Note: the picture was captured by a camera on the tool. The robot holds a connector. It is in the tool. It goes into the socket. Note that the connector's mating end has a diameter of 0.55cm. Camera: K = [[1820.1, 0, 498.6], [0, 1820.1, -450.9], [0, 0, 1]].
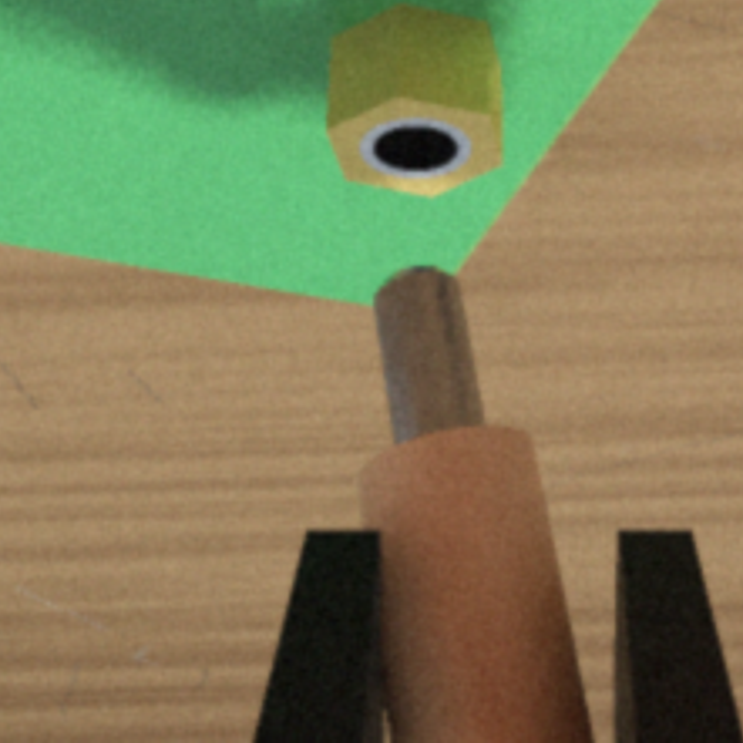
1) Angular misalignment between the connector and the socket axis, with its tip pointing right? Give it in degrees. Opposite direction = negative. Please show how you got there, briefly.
Tip at (414, 279)
20 mm back along its center line: (474, 635)
If it were straight, that would be at (406, 635)
The difference has a component of 68.1 px right
At about 18.46 px/mm, that's 68.1 / 18.46 = 3.7 mm
Its tail end leans asin(3.7 / 20) = 11° that way, so its tip points left
Answer: -11

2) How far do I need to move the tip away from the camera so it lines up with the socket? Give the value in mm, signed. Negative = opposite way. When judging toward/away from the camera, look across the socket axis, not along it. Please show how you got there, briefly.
Tip at (414, 279), socket at (415, 148)
Gap along the axis ≈ 11.7 mm
Pushed straight in, it lands at (417, 111)
Its miss has a component of 36.6 px closer to the camera
Scale that way ≈ 8.05 px/mm
Offset = 36.6 / 8.05 = 4.5 mm
Answer: 4.5

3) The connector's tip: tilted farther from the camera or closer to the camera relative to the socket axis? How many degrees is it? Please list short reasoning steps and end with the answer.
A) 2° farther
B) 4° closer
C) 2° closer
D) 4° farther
If it were straight, the connector would be seen about 63° from end-on
It's seen about 67° from end-on
Its tail end leans 67 - 63 = 4° farther from the camera, so its tip points closer to the camera
Answer: B
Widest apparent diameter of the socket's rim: 86 px
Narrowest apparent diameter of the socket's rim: 46 px
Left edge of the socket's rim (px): (372, 148)
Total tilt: 11°
